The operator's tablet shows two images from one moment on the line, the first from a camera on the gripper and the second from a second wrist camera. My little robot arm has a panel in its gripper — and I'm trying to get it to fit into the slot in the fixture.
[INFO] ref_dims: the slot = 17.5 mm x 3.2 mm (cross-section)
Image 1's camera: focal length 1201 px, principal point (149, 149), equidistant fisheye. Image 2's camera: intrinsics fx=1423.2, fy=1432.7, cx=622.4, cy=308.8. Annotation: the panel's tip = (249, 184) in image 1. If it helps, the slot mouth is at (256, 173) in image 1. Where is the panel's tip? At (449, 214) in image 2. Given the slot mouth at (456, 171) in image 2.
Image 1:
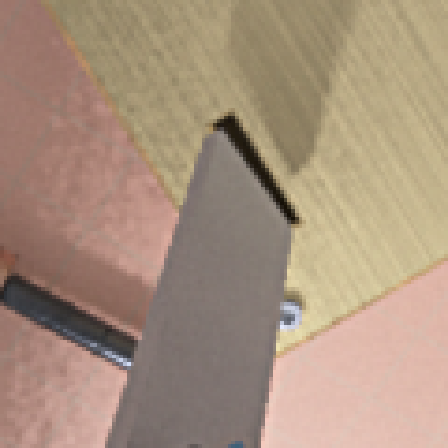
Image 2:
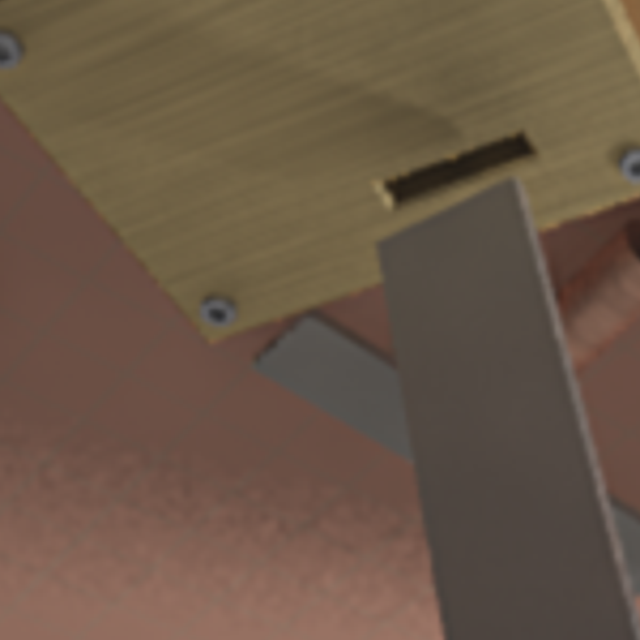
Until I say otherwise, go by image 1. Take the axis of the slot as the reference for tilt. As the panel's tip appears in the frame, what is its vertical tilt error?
Tip tilted up
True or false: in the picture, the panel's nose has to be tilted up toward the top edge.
False
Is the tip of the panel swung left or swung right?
It's swung right.
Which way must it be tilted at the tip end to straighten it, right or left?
left
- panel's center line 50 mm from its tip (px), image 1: (193, 429)
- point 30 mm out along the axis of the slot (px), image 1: (256, 237)
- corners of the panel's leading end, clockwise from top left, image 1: (203, 137), (220, 127), (293, 229), (276, 238)
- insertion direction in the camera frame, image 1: [0.09, -0.21, 0.97]
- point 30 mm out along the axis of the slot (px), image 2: (435, 363)
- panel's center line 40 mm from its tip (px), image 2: (518, 529)
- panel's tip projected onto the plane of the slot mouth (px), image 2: (454, 178)
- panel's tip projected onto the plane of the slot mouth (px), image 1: (249, 172)
